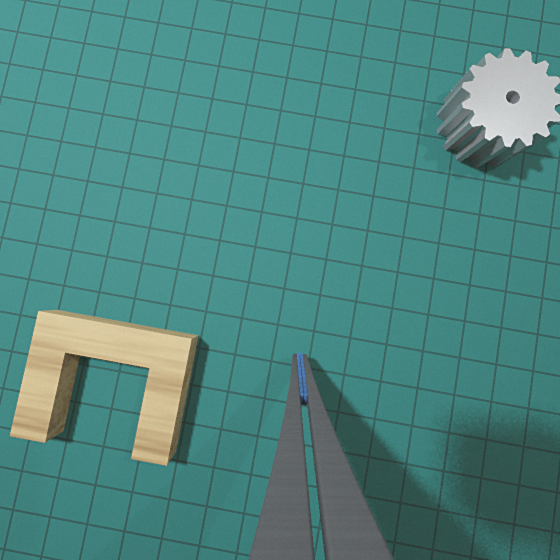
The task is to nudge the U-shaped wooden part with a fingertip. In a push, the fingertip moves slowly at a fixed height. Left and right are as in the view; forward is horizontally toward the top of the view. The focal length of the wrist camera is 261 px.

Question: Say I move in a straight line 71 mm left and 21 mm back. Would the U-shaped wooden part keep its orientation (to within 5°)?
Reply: No.

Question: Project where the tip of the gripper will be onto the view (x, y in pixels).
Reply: [159, 399]

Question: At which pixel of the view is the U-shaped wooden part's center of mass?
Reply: [111, 372]

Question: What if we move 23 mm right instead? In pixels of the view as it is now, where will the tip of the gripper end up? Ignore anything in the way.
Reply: [343, 357]

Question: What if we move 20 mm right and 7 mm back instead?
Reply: [338, 371]

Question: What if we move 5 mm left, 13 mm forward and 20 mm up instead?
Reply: [292, 338]

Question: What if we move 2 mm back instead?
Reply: [299, 360]
